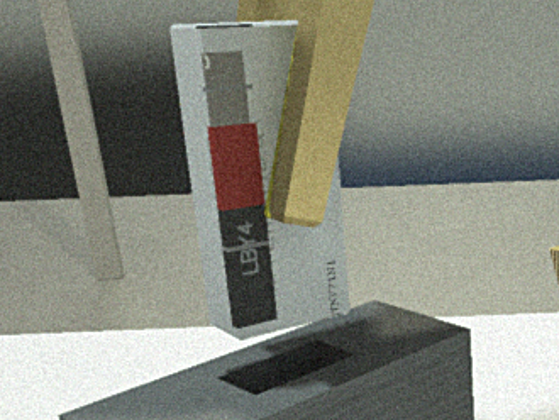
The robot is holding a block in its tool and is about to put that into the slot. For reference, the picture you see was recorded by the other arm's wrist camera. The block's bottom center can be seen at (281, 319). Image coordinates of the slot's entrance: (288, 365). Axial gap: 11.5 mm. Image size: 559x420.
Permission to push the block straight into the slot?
No. Twist the block 7.9° counterclockwise, as seen from its back end. Shift the block 0.0020 m toward the camera. Then guide it straight in.
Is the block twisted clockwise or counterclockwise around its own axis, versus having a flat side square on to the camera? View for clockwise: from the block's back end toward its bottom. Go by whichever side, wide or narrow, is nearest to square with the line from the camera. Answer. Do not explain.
Counterclockwise
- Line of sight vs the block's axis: 71.7°
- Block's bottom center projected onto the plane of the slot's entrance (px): (286, 362)
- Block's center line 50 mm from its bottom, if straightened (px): (253, 108)
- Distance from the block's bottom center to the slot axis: 0.0020 m
